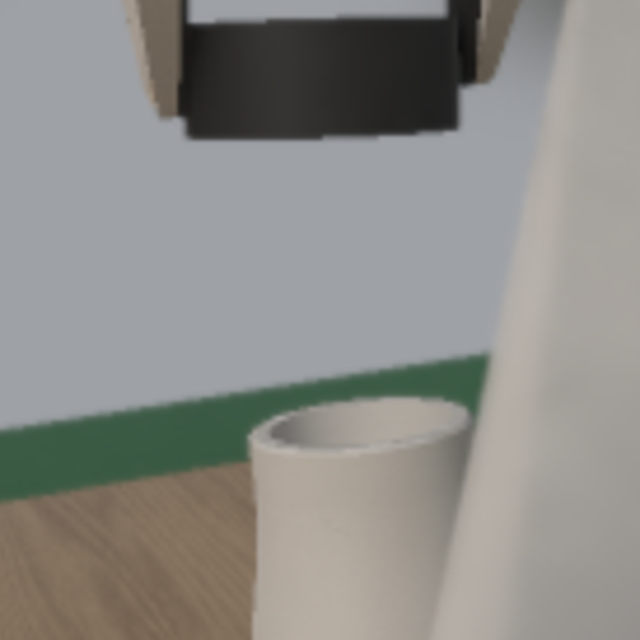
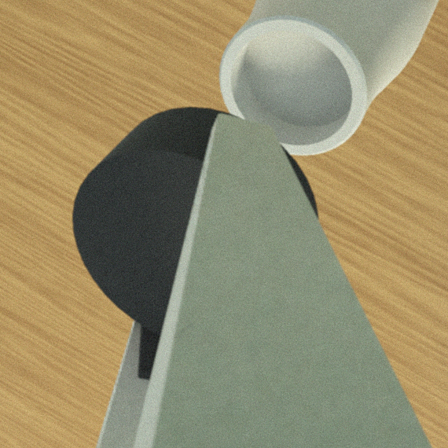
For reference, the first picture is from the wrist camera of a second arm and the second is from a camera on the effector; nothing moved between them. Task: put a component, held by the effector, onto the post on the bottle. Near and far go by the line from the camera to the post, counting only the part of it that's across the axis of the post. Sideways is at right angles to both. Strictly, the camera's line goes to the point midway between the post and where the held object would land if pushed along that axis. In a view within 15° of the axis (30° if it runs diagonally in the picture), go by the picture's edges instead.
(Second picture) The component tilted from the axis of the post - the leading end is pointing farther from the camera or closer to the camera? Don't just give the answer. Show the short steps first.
If it were straight, the component would be seen about 44° from end-on
It's seen about 40° from end-on
Its tail end leans 44 - 40 = 4° closer to the camera, so its leading end points farther from the camera
Final answer: farther

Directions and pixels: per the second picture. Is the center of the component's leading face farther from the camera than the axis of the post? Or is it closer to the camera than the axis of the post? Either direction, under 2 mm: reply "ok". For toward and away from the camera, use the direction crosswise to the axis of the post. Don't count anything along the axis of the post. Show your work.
The second picture: leading end at [212, 206], post at [289, 90]
The first picture: leading end at [323, 133], post at [360, 422]
Let g be the gap along the axis, d the offset away from the second picture's camera, and s the offset to the right in the second picture
s ≈ 0.0 mm
In the second picture it looks 24.7 mm out along the axis: 0.55 g + 0.84 d = 24.7
In the first picture it looks 42.2 mm out along the axis: 0.97 g - 0.04 d - 0.22 s = 42.2
Solving: g = 43.5 mm, d = 0.9 mm
Final answer: ok
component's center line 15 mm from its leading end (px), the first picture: [318, 26]
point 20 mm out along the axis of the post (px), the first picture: [347, 291]
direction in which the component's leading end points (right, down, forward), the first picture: [0.03, 0.97, 0.23]
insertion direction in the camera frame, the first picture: [0.09, 0.96, 0.26]
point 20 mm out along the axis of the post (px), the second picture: [258, 137]
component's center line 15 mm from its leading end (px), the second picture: [178, 254]
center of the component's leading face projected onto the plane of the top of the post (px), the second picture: [287, 94]
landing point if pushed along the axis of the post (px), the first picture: [353, 423]

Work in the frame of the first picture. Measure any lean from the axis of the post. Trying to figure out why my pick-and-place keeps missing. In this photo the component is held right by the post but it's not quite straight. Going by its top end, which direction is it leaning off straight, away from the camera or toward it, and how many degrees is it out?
Away from the camera, 2°

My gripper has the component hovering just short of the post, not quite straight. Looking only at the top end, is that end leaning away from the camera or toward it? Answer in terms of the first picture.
Away from the camera.
